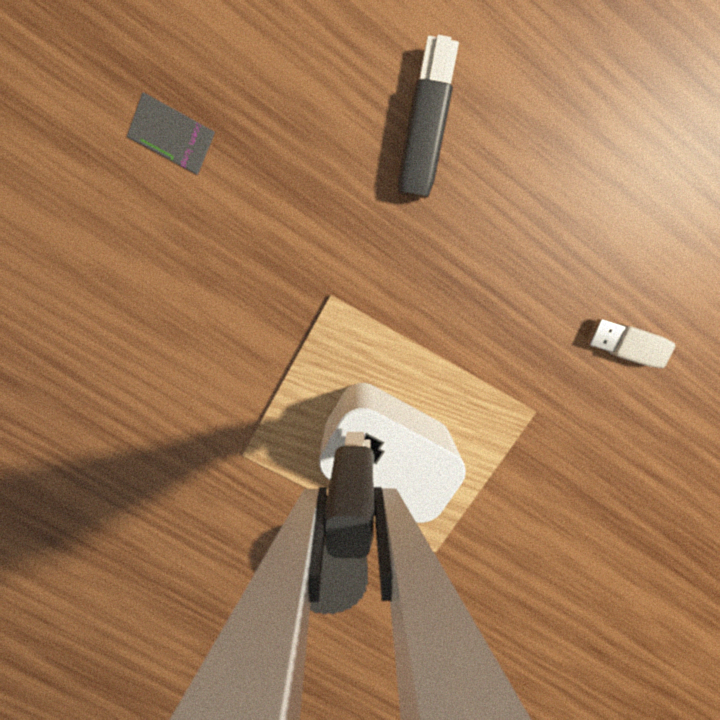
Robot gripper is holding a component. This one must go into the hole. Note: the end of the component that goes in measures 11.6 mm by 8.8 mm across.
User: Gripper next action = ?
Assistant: Twist the component 29 deg clockwise, as seen from its rear end. Move the component 0.0045 m right and 0.0069 m to the far side. Then guide it straight in.
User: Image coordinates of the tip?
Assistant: (355, 445)
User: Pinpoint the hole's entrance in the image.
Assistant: (366, 450)
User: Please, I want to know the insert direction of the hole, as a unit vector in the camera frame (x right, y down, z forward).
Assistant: [0.00, -0.25, 0.97]
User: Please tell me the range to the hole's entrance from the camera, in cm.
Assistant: 18.2 cm
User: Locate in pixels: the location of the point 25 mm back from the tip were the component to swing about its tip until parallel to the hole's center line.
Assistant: (354, 480)
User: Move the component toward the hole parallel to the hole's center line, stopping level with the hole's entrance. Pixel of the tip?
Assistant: (355, 435)
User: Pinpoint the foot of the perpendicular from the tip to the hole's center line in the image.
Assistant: (367, 461)
